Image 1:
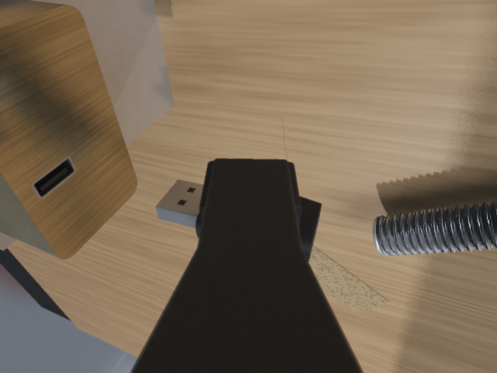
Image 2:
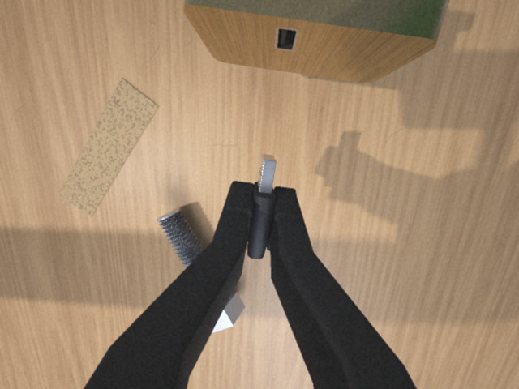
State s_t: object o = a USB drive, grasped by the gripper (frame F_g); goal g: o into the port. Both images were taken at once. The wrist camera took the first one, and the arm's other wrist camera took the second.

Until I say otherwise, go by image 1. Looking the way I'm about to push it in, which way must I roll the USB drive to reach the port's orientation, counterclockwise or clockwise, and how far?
Counterclockwise, 5°.
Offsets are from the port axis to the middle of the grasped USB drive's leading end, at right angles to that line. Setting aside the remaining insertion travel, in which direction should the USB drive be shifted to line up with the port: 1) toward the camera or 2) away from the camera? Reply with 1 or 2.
1
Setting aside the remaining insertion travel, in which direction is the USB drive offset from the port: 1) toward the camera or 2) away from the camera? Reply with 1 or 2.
2
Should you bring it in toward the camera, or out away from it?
In toward the camera
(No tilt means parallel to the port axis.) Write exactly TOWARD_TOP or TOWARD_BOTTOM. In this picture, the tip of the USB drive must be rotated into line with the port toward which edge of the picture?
TOWARD_TOP
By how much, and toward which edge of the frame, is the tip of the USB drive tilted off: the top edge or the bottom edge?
5° toward the bottom edge
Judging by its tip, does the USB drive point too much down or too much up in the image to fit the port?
down
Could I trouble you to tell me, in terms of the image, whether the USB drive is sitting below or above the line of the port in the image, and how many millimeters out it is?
Above, 4.2 mm
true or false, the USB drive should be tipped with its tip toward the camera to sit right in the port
false
